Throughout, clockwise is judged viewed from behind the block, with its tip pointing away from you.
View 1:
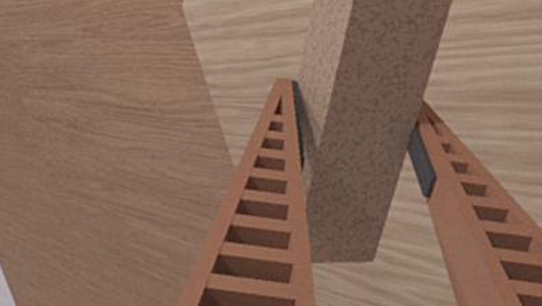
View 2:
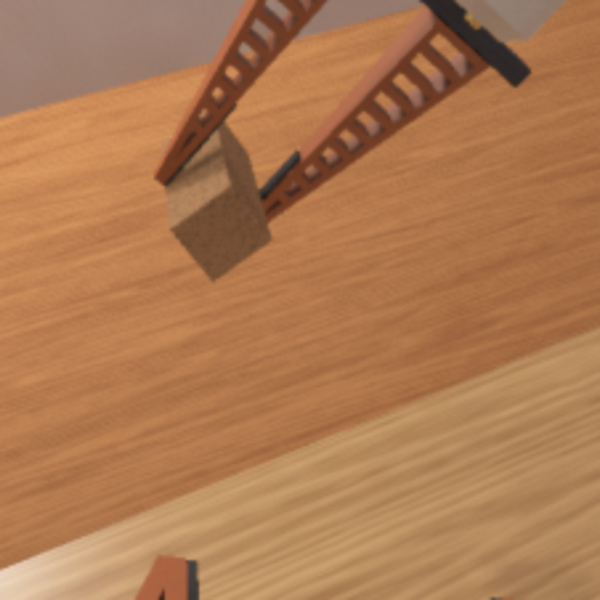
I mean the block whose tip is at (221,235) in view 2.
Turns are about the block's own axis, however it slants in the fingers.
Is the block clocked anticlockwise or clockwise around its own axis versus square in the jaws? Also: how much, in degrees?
Anticlockwise, 13 degrees

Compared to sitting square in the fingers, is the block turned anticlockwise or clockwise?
Anticlockwise
